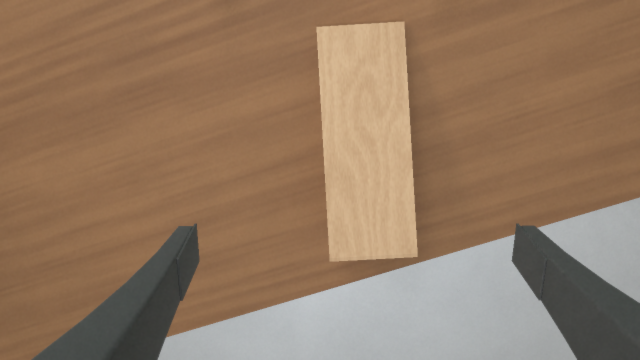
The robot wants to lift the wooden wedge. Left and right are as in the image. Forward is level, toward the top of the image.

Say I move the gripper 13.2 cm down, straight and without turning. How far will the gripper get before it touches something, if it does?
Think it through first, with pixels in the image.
Path of the gripper's tip: [356, 242] to [339, 126]
Height above the table: 16.2 cm to 3.1 cm
Nothing is in the way.
Answer: All the way
